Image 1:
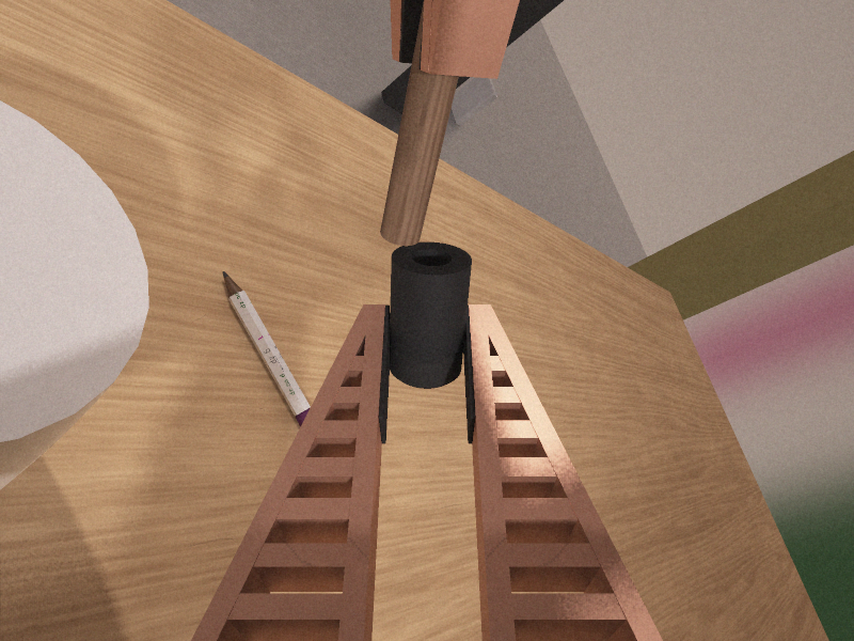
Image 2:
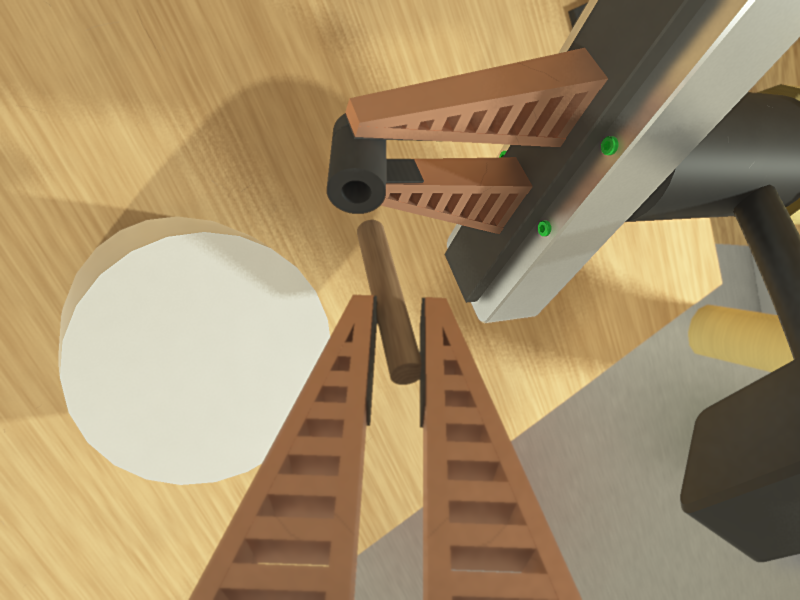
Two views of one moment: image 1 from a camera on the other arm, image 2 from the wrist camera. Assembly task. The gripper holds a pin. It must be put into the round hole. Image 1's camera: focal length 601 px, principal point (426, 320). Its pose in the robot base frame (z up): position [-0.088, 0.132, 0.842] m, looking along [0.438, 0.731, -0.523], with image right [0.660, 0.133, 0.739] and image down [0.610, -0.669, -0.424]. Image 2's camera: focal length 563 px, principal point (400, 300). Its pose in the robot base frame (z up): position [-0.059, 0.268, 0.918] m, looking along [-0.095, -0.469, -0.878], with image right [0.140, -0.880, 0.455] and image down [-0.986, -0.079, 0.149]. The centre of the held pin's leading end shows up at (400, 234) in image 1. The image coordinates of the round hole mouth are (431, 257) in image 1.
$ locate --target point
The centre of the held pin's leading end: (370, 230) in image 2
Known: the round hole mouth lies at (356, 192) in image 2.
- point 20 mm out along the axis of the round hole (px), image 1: (438, 141)
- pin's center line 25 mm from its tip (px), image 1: (433, 79)
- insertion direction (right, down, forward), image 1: [-0.05, 0.87, 0.50]
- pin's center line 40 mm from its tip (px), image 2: (403, 359)
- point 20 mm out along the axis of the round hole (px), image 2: (352, 254)
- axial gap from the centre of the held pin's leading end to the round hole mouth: 6.0 mm
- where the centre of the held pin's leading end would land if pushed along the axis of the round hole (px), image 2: (371, 213)
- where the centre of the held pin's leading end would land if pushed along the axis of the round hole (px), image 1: (399, 268)
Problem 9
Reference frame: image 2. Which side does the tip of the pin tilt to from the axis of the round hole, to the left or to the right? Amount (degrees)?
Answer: left, 10 degrees
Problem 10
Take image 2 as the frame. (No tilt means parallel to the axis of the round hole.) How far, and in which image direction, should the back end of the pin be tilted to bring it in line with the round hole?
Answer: 10° to the left
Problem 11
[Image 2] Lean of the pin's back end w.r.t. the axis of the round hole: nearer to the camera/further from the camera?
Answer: nearer
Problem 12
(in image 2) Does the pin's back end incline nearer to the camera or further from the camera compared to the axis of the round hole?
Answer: nearer
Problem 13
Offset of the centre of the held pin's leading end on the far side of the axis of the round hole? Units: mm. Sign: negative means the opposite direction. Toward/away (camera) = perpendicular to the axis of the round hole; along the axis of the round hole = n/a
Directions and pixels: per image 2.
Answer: 6.5
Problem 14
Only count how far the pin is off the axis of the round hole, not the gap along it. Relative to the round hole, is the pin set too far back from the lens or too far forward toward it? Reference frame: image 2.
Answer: Too far back from the lens, 6.5 mm.
